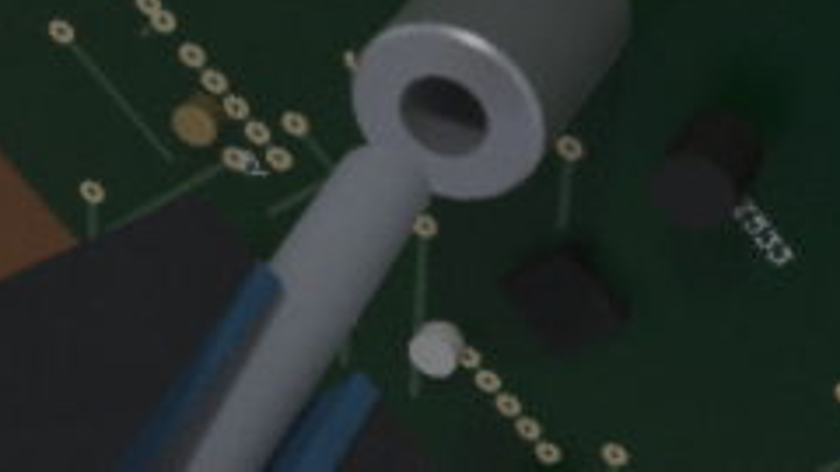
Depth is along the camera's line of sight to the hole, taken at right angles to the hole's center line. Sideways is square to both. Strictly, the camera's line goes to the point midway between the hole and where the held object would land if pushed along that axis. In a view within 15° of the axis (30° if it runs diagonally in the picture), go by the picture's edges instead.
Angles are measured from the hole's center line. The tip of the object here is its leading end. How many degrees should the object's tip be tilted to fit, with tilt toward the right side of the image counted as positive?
5°
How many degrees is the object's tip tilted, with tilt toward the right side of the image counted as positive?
-5°
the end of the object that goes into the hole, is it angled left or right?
left
